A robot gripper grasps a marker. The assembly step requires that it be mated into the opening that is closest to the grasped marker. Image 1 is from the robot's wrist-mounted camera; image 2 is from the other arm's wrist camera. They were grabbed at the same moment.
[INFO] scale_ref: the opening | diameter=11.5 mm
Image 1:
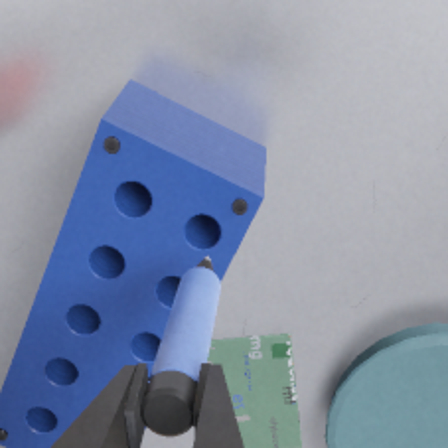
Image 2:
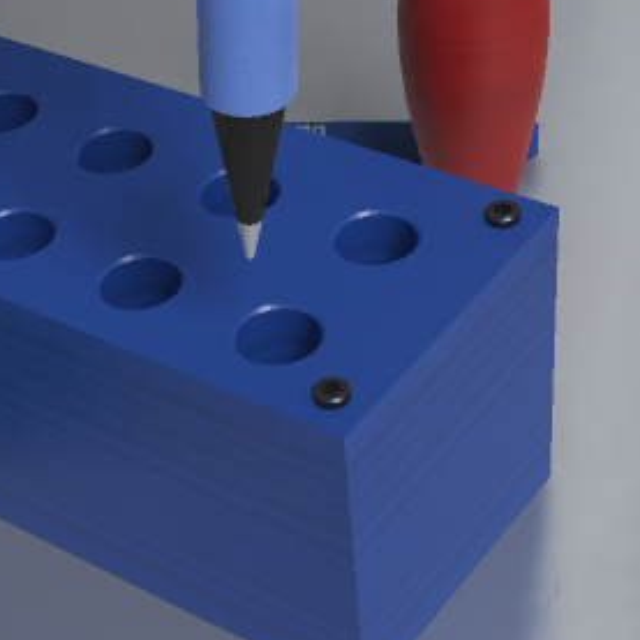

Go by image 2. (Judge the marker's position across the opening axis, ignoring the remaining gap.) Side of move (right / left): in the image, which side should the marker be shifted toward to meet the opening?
Right
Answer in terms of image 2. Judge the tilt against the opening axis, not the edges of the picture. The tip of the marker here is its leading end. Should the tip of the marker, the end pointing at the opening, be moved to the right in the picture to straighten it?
Yes
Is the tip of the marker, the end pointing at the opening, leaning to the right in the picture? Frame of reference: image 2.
No
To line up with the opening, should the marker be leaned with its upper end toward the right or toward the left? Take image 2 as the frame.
Its upper end should be leaned toward the left.
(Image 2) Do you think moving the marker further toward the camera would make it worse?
Yes
